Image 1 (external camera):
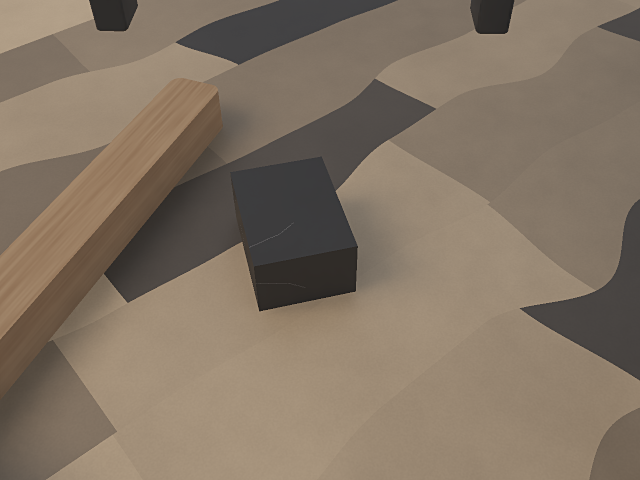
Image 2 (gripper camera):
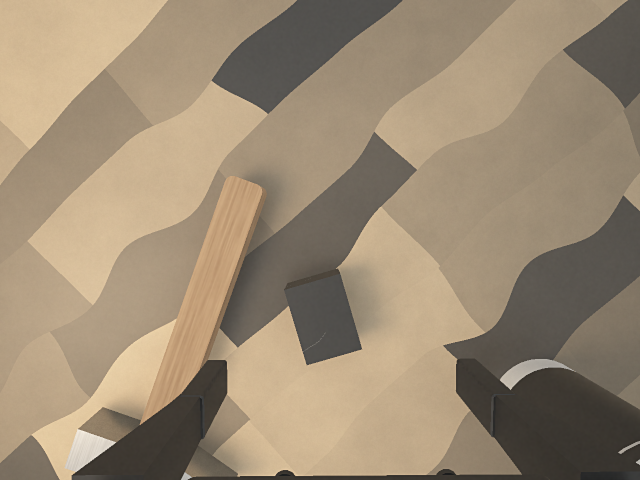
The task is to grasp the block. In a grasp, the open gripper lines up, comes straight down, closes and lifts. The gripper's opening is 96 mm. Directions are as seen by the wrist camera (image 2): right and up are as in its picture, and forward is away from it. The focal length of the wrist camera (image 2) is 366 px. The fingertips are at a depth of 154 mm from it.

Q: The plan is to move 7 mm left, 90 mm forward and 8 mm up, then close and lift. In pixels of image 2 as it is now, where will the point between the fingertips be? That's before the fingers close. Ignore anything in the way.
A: [323, 314]

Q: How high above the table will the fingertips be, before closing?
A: 11 mm

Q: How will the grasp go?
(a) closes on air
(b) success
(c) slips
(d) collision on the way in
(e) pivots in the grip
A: b
